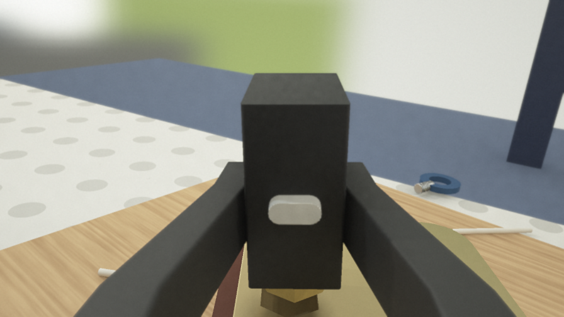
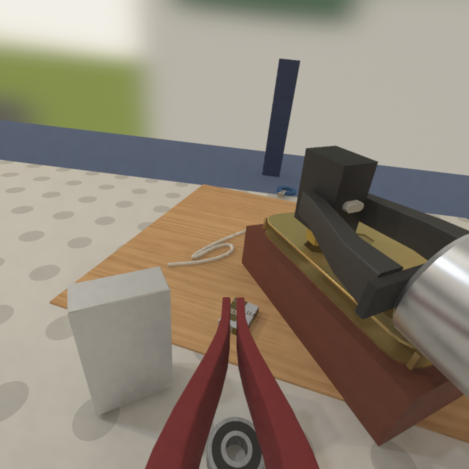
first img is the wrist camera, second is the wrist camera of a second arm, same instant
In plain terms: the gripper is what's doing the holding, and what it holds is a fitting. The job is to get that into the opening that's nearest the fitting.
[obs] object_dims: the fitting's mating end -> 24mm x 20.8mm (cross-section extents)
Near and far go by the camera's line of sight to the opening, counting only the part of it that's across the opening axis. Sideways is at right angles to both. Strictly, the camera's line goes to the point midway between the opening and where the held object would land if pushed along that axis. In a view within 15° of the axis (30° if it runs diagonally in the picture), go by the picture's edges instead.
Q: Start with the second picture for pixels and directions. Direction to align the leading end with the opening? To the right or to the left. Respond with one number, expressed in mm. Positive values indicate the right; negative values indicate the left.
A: 0
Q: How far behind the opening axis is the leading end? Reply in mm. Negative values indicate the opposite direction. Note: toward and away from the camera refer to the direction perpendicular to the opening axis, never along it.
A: 2
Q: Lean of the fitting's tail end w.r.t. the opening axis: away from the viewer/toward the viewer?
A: Toward
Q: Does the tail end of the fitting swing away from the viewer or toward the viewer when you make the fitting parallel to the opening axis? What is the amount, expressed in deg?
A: Away, 4°
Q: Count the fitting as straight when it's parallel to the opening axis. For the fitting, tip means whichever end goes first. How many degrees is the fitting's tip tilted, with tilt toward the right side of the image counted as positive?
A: 2°
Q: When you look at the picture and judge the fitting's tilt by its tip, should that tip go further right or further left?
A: The tip should go further left.
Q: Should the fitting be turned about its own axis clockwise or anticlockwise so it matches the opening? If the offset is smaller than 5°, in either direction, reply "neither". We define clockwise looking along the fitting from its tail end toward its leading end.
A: neither
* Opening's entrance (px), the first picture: (289, 296)
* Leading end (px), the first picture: (294, 282)
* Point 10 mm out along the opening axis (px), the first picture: (291, 274)
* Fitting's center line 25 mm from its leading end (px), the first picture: (294, 222)
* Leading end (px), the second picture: (319, 239)
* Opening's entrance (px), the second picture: (317, 246)
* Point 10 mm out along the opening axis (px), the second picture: (320, 236)
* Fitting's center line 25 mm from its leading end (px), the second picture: (325, 214)
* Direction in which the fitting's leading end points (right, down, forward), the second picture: [-0.03, 0.84, 0.54]
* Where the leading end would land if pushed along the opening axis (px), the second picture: (317, 245)
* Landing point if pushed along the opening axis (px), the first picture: (293, 294)
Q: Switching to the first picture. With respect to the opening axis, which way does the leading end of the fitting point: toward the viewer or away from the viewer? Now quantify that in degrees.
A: Away, 2°
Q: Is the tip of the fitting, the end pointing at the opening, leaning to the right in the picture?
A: Yes
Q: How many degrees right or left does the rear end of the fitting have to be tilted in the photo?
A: 4° right.
